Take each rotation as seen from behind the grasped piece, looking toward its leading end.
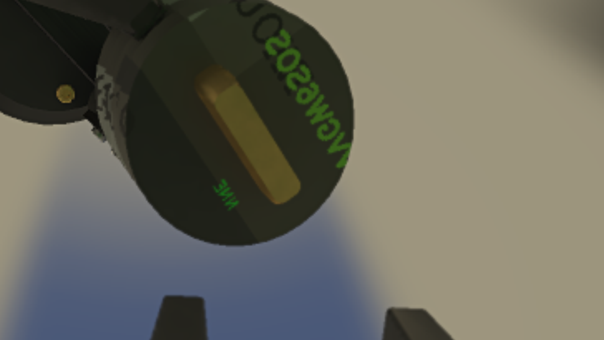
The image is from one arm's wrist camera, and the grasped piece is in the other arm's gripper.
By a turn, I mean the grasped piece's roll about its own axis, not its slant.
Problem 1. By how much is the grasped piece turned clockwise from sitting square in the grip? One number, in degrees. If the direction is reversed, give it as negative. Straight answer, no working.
-7
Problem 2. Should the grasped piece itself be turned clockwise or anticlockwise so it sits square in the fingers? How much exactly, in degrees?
Clockwise, 7°
